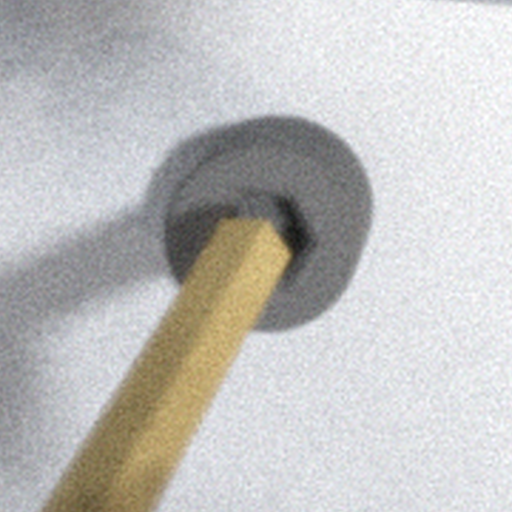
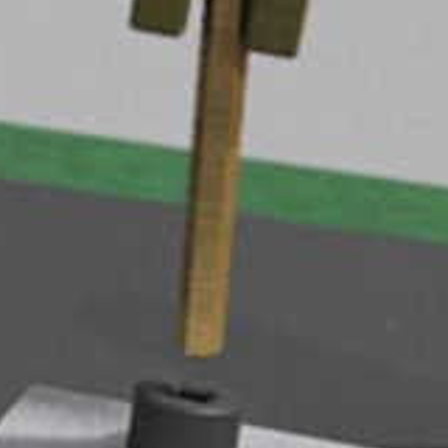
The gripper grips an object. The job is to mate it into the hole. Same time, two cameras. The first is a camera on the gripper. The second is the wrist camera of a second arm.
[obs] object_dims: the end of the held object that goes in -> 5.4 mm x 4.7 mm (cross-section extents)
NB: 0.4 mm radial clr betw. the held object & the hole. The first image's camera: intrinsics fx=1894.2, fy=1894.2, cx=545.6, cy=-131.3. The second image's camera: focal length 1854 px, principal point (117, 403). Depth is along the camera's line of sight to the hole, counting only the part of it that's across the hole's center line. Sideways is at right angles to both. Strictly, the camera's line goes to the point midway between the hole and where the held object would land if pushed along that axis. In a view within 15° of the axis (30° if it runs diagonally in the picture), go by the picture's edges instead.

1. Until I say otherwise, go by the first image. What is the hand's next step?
Swing the object's back end 7.8° toward the viewer, pivoting on its tip. Twist it 5.0° clockwise, as seen from its back end. Shift the object 0.7 mm away from the viewer. Then guide it straight in.
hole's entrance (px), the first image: (261, 239)
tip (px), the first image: (248, 251)
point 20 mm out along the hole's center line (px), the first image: (197, 352)
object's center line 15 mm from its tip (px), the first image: (181, 367)
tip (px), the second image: (198, 349)
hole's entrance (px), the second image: (190, 392)
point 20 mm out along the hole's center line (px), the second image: (217, 225)
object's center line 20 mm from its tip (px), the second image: (212, 184)
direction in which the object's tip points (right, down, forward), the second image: [-0.06, 0.91, 0.40]
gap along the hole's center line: 5.0 mm
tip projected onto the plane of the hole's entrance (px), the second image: (191, 390)
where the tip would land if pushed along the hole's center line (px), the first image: (262, 227)
